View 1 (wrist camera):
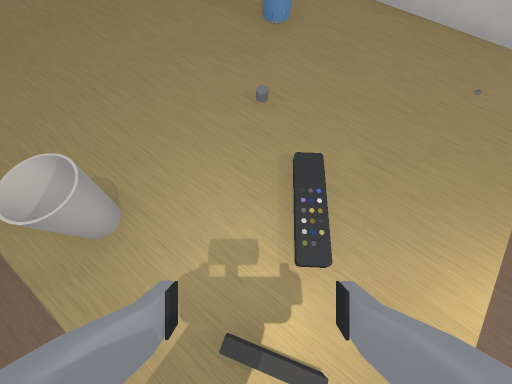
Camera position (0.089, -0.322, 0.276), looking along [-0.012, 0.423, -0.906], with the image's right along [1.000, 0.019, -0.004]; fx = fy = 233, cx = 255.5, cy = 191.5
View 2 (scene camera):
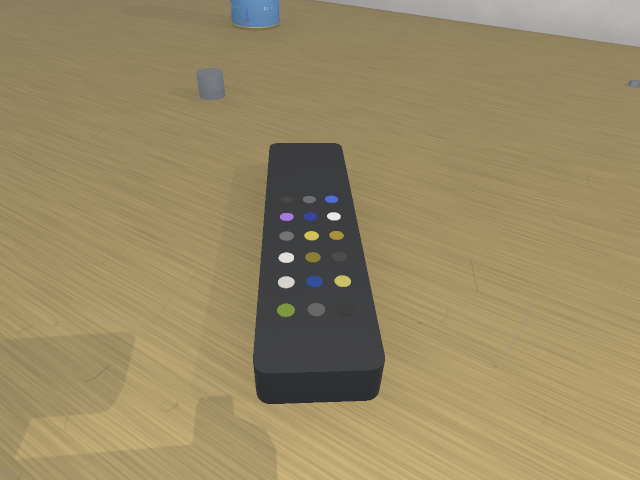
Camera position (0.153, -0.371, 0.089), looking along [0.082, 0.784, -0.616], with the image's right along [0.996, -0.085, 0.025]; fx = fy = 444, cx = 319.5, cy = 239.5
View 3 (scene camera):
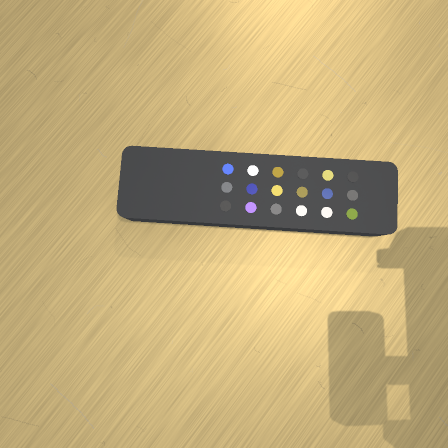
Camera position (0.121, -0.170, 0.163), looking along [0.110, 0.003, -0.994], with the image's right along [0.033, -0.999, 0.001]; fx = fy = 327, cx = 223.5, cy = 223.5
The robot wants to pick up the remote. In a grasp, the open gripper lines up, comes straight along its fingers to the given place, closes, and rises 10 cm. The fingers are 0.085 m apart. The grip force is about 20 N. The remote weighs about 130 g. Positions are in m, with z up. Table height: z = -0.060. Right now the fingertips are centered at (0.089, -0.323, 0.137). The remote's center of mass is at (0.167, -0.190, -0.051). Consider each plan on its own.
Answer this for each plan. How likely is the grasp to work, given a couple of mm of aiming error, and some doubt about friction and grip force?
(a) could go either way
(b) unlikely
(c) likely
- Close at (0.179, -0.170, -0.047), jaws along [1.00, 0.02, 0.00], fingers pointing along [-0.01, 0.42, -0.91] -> c
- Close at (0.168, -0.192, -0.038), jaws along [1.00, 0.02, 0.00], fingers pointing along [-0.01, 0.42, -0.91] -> a
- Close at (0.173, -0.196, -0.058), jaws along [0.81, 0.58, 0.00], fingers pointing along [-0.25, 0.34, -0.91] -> b
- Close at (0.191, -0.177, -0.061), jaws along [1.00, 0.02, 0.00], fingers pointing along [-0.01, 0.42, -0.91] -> b
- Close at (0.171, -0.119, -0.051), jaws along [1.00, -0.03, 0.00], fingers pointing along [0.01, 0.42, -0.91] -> c
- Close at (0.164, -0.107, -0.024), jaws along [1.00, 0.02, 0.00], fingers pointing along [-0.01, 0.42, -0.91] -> b
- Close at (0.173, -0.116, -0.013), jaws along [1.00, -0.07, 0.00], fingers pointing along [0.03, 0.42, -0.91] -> b
